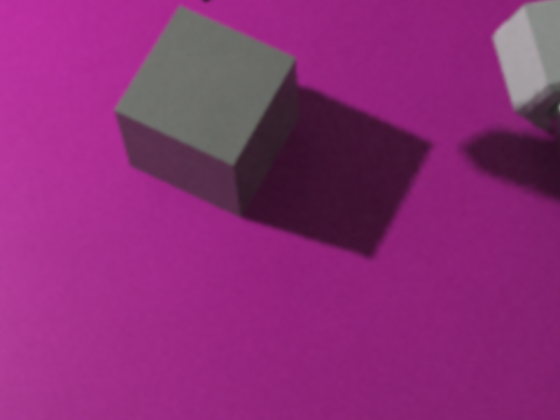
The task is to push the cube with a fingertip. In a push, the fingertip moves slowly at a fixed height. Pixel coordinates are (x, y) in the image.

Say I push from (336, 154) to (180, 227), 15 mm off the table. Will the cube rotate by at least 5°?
Yes.

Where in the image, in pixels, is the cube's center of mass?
(210, 113)

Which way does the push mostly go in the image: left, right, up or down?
left
